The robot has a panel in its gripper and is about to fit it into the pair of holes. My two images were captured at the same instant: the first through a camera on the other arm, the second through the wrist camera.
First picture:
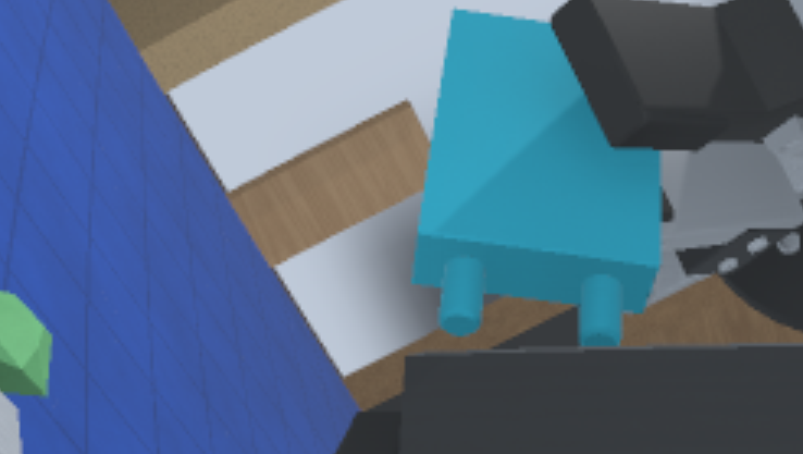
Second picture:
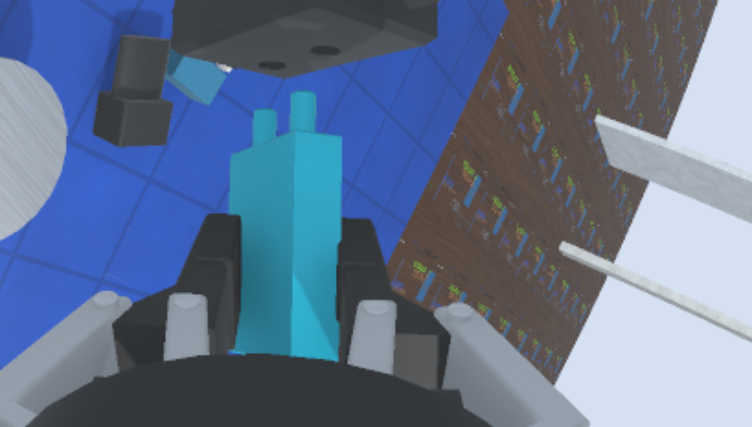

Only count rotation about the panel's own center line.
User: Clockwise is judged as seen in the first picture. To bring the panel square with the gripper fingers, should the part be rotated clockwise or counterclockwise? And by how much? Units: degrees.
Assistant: clockwise, 29°

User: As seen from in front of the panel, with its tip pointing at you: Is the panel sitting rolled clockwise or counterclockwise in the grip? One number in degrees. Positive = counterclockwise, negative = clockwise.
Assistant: 29

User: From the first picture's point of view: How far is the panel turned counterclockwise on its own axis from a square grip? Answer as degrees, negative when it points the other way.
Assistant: 29
